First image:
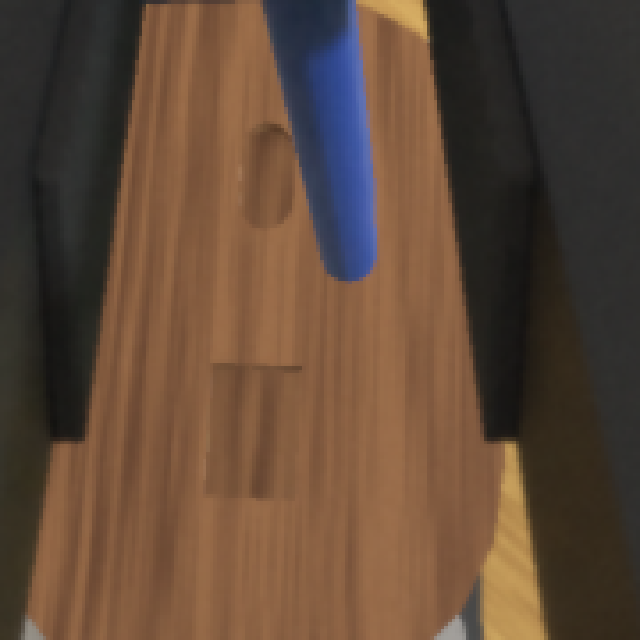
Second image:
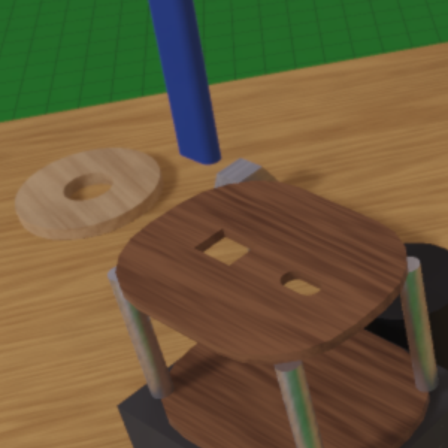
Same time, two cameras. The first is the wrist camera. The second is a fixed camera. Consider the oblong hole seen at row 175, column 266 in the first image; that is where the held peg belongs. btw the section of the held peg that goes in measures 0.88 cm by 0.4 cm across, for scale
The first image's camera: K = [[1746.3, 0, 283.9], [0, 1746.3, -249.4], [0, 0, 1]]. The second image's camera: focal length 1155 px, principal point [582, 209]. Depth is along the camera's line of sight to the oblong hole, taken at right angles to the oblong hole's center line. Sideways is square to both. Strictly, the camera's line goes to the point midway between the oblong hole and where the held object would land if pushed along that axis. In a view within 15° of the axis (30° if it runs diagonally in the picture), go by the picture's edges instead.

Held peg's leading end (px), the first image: [347, 219]
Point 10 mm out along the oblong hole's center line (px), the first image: [265, 144]
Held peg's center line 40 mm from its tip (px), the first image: [314, 18]
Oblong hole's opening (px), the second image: [300, 282]
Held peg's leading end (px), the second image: [200, 155]
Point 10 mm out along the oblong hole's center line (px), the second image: [291, 243]
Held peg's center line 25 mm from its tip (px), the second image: [176, 28]
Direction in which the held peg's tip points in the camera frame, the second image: [-0.02, 0.83, 0.56]
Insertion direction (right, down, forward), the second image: [0.04, 0.80, 0.60]
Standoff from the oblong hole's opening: 30 mm
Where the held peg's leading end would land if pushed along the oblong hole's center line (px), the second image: [236, 282]
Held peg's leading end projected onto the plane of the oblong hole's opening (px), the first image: [337, 303]
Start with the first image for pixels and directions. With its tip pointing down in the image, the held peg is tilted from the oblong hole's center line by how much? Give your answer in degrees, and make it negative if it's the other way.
1
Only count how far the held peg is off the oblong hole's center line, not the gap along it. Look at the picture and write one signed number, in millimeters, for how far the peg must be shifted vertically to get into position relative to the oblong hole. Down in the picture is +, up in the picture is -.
-11 mm
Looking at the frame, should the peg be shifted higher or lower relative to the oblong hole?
Higher
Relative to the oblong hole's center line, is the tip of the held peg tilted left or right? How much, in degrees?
Right, 4 deg
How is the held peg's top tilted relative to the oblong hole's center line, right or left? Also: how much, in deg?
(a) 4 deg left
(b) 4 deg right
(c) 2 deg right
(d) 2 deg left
a
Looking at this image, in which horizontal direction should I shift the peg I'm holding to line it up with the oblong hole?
To the left.
